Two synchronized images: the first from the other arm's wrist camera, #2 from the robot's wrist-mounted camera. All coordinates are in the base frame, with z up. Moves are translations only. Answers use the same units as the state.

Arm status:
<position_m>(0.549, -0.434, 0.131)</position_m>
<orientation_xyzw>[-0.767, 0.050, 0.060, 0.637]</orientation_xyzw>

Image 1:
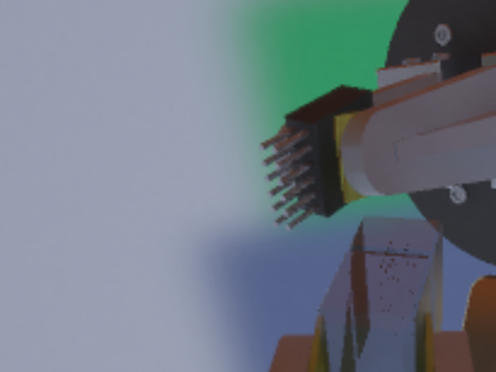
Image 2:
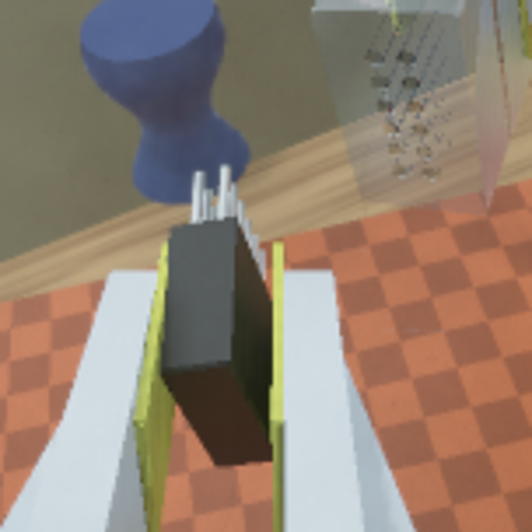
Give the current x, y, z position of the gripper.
(0.549, -0.434, 0.131)
